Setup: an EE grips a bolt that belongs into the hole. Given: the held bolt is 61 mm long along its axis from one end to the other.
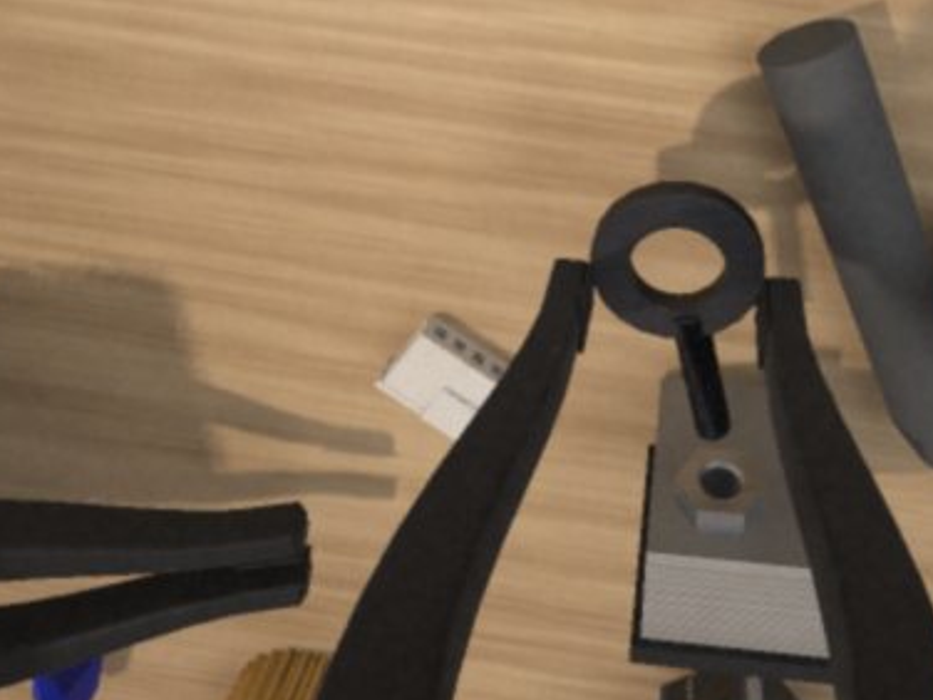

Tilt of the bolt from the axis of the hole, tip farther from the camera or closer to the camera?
farther

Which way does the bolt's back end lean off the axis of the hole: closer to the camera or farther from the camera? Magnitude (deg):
closer, 4°

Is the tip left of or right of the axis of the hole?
left

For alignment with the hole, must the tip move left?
no

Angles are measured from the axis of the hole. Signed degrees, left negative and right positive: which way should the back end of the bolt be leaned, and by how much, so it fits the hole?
+14°

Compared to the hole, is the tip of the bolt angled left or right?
Right.

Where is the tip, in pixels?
(713, 427)

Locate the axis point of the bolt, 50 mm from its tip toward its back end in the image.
(671, 235)

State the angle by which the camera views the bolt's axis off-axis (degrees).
45°

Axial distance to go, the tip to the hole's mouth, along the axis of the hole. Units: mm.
14 mm

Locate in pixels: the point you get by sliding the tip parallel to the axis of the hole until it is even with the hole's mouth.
(709, 476)

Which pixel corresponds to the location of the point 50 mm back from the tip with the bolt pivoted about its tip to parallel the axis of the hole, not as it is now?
(732, 227)

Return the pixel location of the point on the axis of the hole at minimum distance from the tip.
(725, 431)

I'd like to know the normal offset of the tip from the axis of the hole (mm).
3 mm
